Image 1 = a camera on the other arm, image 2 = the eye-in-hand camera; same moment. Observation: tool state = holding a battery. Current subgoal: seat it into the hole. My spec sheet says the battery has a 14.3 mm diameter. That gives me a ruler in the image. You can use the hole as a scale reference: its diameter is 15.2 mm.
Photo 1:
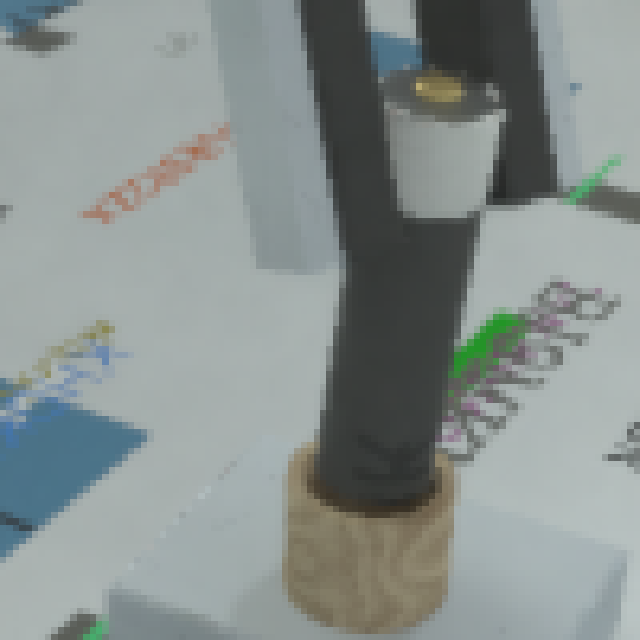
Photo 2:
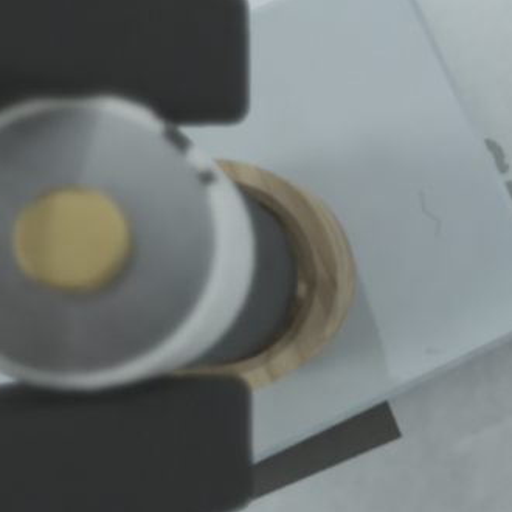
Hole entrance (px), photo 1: (372, 475)
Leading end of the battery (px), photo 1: (372, 470)
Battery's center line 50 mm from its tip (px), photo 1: (438, 94)
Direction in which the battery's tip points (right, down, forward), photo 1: [-0.15, 0.81, 0.56]
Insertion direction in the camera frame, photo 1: [-0.07, 0.84, 0.55]
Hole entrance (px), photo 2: (214, 278)
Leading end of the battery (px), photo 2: (212, 278)
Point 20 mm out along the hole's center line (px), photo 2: (157, 282)
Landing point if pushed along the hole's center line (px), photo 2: (214, 277)
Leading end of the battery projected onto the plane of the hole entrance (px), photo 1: (372, 475)

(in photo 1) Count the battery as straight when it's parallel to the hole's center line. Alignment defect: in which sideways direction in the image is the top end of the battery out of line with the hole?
Right

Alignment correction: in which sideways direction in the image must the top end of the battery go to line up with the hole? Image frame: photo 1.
Left

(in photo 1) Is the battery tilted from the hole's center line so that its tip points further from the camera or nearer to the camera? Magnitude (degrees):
Further, 1 degree

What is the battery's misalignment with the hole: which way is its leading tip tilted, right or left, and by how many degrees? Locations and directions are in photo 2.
Left, 4 degrees

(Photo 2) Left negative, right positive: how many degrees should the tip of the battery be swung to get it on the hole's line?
4°
